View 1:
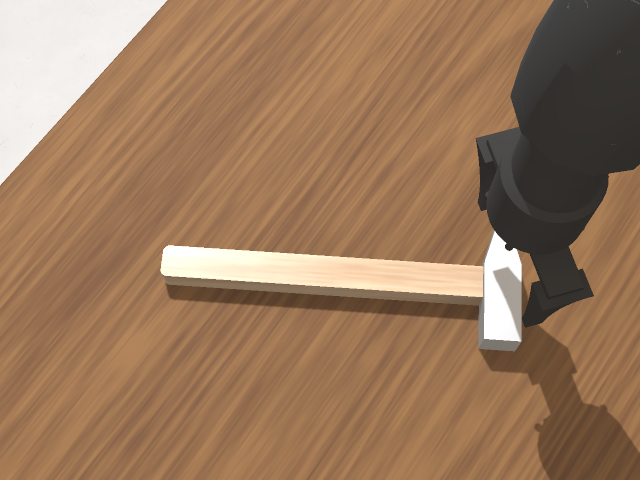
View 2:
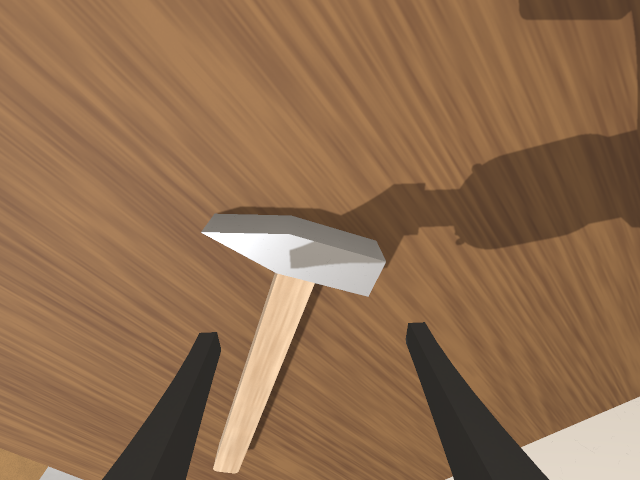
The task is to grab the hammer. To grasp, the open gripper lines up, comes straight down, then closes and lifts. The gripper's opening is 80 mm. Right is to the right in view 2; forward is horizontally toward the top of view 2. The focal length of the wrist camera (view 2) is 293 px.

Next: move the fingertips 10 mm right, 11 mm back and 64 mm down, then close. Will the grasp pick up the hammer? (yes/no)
yes
